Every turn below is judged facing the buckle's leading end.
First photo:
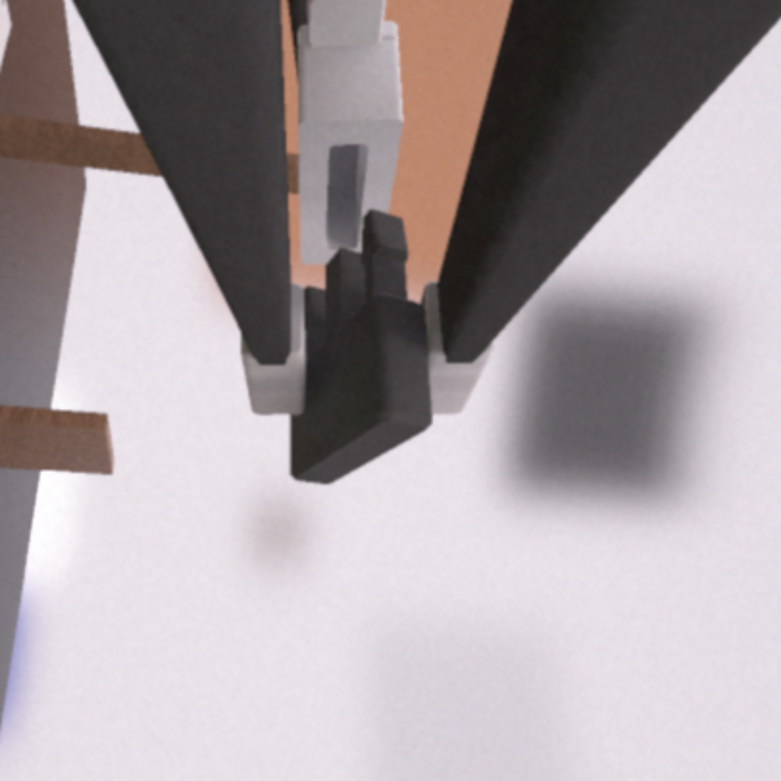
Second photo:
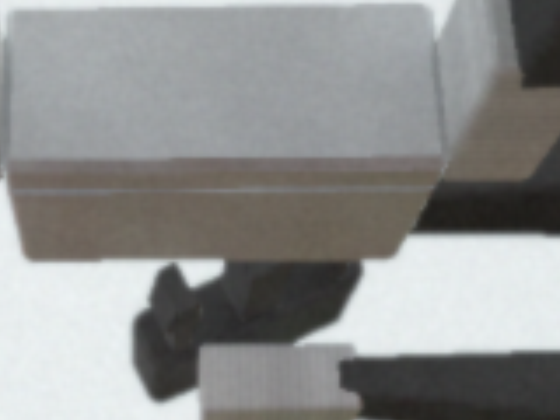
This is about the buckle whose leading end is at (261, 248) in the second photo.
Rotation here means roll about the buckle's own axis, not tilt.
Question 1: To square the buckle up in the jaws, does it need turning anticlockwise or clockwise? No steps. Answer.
Clockwise
